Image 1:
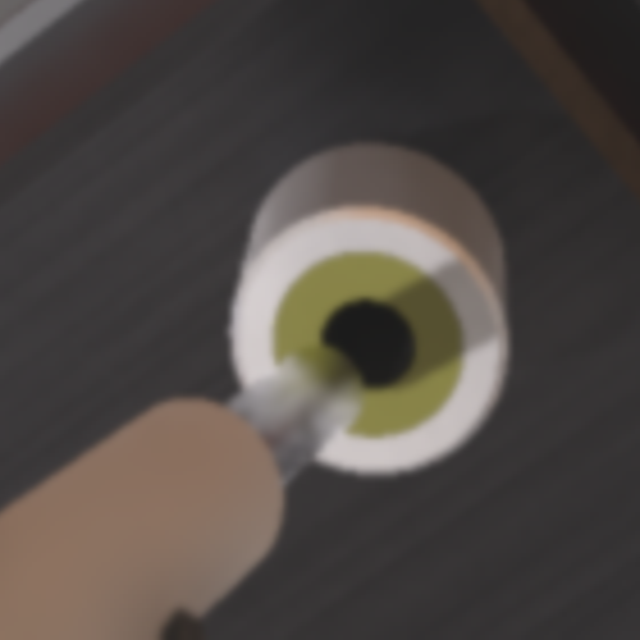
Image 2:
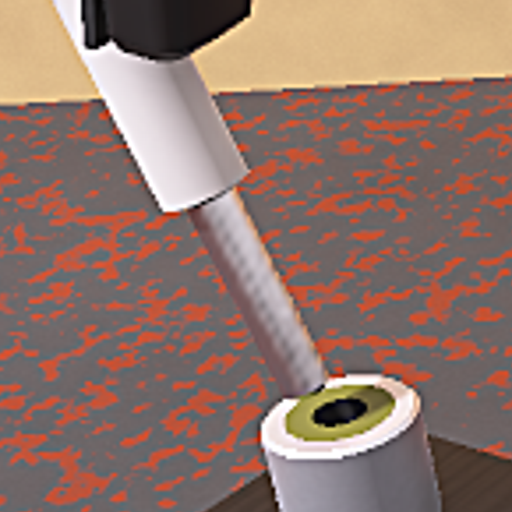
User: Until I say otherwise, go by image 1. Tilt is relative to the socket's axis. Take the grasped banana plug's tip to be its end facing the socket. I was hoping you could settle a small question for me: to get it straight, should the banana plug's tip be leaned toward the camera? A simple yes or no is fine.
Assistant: Yes
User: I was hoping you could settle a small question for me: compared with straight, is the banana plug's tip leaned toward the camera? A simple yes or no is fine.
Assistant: No
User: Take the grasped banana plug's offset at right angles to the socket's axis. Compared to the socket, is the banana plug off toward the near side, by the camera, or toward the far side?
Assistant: Toward the far side, 1.2 mm.
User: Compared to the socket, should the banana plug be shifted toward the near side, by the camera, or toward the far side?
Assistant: Toward the near side, 1.2 mm.
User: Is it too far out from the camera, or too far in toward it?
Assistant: Too far out from the camera, 1.2 mm.
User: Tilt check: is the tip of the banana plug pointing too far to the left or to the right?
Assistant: right
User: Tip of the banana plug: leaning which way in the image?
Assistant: Right
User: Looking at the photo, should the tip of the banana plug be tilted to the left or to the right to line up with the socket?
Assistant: To the left.
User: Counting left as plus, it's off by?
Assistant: 1.7 mm
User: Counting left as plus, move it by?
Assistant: -1.7 mm
